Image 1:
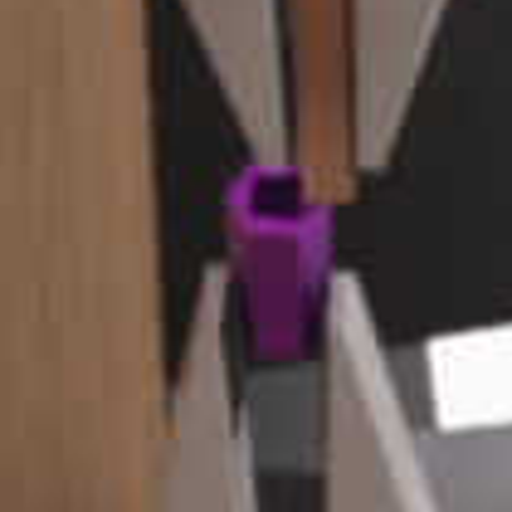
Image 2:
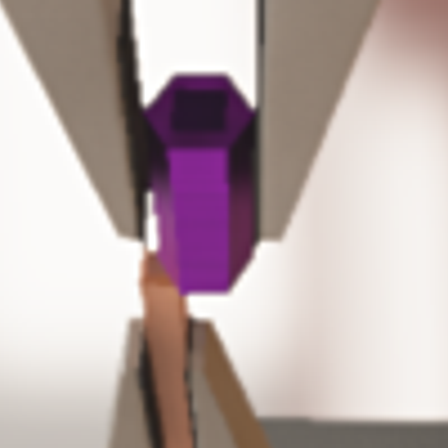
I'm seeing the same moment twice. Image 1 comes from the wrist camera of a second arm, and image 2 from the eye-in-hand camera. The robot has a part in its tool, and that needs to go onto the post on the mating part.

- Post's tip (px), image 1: x=328, y=185
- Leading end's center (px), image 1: x=276, y=196
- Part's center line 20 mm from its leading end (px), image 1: x=280, y=273
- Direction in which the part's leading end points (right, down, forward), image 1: [-0.02, -0.58, -0.81]
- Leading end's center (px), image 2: x=206, y=259
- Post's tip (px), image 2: x=160, y=263
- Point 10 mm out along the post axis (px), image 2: x=154, y=223
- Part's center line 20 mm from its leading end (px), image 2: x=202, y=180
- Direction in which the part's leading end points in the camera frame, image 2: [0.04, 0.54, 0.84]
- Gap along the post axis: 2.1 mm
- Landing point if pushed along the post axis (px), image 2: x=207, y=267
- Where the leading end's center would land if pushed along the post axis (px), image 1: x=275, y=188
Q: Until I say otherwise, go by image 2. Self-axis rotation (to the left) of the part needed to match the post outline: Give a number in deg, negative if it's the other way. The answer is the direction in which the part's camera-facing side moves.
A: 2.0
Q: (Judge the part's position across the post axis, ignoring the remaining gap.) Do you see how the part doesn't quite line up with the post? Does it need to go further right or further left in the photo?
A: It needs to go further left.
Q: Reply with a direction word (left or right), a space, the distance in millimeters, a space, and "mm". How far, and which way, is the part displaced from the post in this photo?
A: right 6.7 mm
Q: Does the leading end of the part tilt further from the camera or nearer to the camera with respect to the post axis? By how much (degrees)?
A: Further, 2.2°
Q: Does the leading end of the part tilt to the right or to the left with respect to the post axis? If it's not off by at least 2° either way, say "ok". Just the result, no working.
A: ok
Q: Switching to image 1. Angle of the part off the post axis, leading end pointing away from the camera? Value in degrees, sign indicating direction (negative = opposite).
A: 1.8
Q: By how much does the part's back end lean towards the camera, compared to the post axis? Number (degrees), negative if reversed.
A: 1.8
